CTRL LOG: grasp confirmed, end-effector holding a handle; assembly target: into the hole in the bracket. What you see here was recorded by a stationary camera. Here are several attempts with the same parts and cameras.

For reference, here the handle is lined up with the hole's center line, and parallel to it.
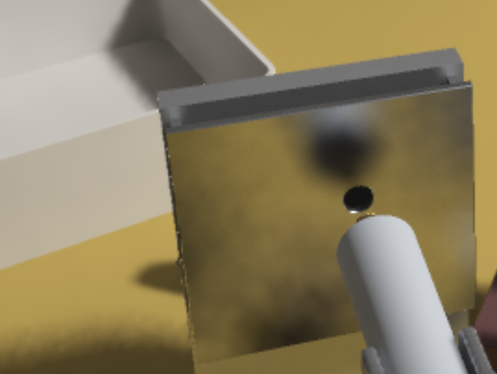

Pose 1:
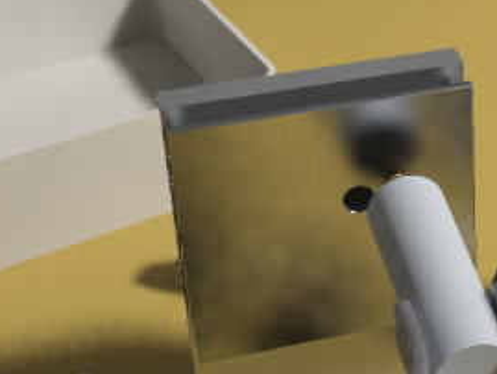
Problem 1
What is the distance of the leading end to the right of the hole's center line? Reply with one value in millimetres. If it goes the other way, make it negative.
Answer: 12.1
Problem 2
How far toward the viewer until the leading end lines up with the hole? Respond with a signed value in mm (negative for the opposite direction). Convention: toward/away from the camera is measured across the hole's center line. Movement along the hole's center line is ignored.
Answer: -2.3
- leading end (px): (396, 185)
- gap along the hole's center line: 3.5 mm

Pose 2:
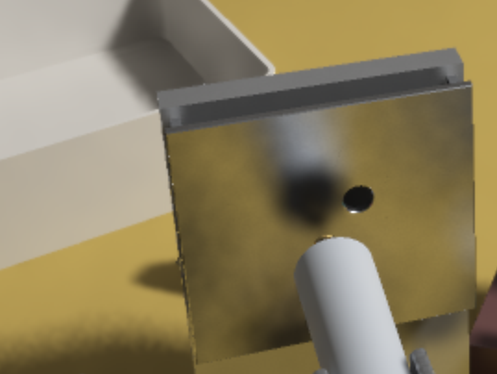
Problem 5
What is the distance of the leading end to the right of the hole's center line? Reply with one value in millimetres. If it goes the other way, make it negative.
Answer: -13.6
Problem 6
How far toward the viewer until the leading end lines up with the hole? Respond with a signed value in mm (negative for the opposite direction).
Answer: 7.1
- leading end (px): (325, 244)
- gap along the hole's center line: 6.6 mm

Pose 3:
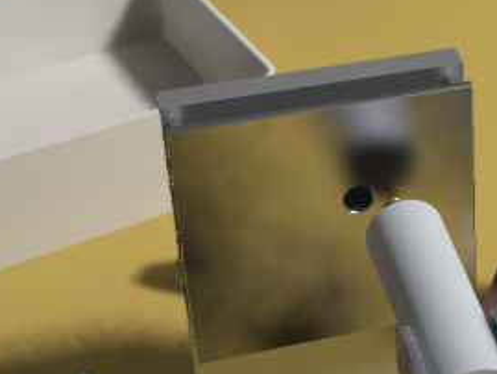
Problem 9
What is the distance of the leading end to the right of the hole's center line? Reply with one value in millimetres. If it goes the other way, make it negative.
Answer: 9.0
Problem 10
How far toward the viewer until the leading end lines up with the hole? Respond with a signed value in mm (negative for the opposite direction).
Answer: 4.3
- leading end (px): (394, 209)
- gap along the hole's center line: 5.4 mm

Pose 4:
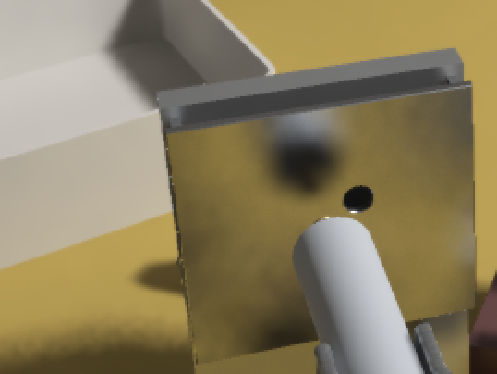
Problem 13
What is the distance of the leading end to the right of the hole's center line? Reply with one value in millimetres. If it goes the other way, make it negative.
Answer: -12.5
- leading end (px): (324, 227)
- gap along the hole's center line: 10.7 mm

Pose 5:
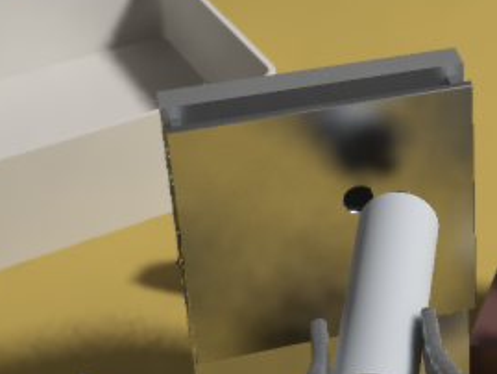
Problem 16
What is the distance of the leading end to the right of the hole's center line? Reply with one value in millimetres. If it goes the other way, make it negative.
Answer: 12.2
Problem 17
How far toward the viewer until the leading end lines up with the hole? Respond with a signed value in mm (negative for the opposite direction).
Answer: -0.4
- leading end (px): (402, 199)
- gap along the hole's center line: 9.0 mm

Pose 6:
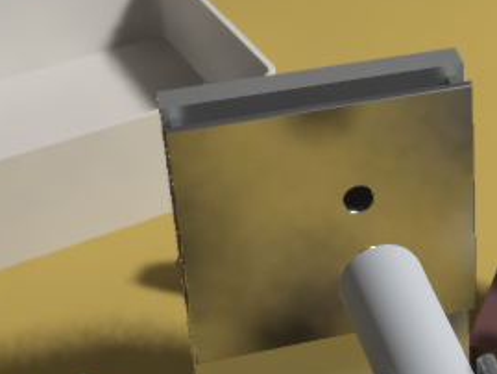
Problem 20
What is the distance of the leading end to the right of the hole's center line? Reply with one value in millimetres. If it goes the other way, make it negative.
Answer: -2.7
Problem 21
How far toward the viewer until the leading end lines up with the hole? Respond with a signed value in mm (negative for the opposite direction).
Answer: -6.3
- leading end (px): (369, 257)
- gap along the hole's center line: 36.5 mm

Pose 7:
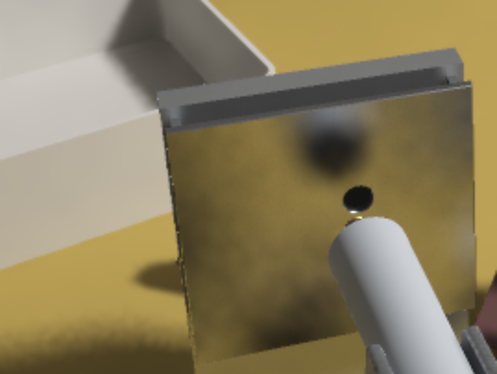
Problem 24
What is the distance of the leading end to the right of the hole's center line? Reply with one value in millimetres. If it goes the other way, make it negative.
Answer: -3.4
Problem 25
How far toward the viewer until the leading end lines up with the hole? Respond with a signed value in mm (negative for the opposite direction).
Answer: -1.5
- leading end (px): (356, 226)
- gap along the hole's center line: 14.6 mm
